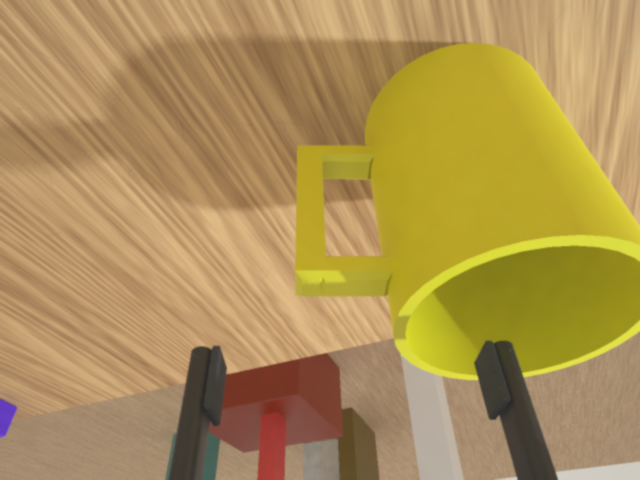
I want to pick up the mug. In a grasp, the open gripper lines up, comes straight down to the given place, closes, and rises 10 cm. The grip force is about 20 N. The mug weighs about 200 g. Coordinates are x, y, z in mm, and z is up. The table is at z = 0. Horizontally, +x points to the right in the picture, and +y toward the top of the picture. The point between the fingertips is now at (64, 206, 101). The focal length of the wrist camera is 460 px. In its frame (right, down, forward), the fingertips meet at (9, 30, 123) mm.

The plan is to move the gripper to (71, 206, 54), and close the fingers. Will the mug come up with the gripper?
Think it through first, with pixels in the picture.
Open fingertips: (262, 228) and (465, 225)
Their height above the table: 54 mm
Way in: clear.
The fingers overlap it by 39 mm from their tips.
Width at the pads: 32 mm
Once gripped, the pads press on it about 5° from head-on.
Weight: about 200 g
Center of mass: (458, 195), 40 mm horizontally from the middle of where it's gripped
The pads can hold that.
Answer: Yes

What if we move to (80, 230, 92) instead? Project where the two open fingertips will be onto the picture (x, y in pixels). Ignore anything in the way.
(277, 270) and (558, 266)

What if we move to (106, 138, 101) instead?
(364, 440) and (543, 436)

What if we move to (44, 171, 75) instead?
(192, 338) and (381, 334)

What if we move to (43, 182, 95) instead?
(169, 379) and (387, 375)
